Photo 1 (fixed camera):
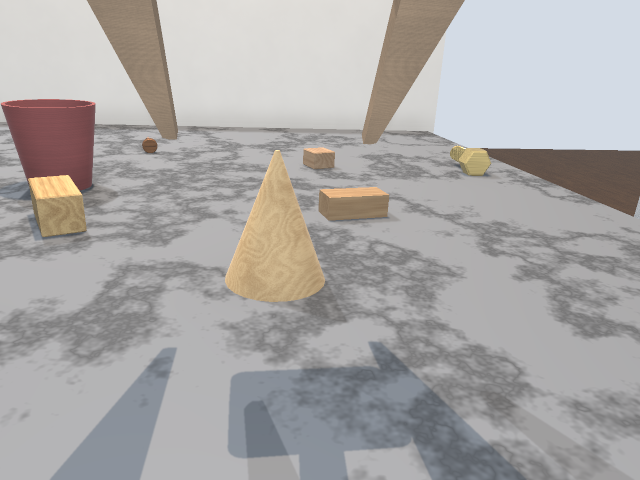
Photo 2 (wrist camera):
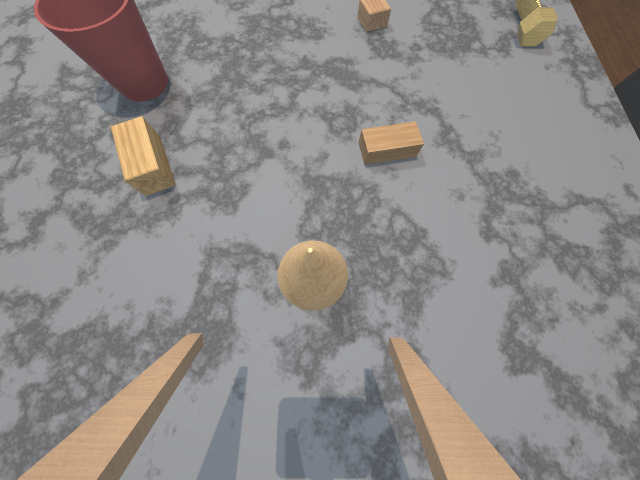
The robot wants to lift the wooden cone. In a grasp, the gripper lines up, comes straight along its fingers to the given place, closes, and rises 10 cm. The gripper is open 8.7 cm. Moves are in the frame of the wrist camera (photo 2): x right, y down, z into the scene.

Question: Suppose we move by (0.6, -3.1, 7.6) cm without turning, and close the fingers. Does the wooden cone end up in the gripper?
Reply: Yes.
